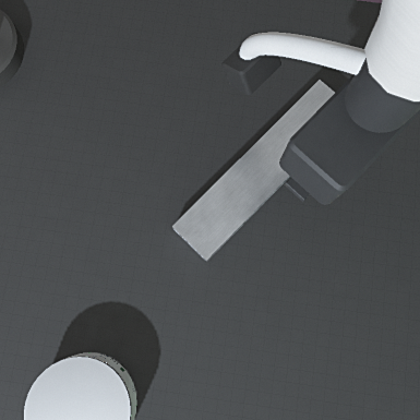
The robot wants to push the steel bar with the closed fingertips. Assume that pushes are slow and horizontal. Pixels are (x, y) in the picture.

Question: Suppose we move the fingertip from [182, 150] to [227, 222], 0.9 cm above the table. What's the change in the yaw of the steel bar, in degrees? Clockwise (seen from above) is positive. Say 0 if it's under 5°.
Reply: -22
